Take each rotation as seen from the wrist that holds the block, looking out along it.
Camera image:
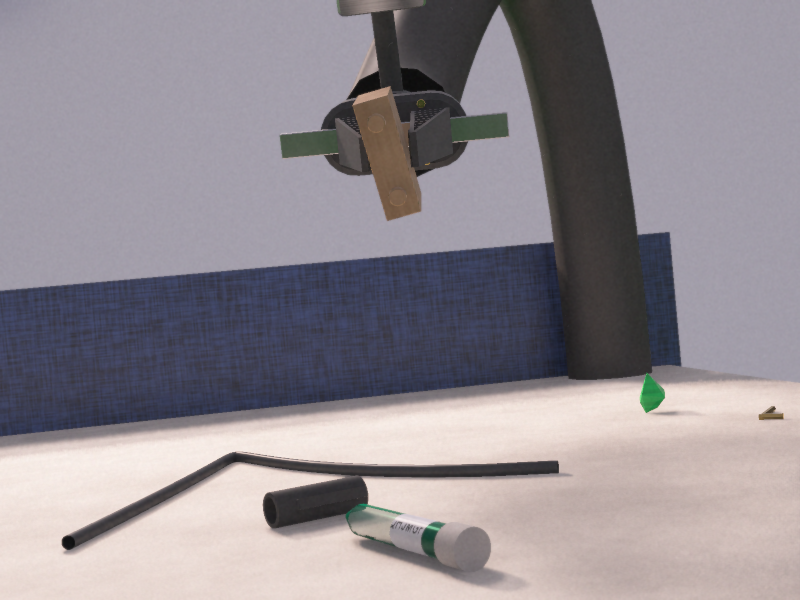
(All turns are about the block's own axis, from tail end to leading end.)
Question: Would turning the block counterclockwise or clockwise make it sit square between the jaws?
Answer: Counterclockwise
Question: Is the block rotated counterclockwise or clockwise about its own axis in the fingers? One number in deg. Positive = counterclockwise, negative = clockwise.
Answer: -11
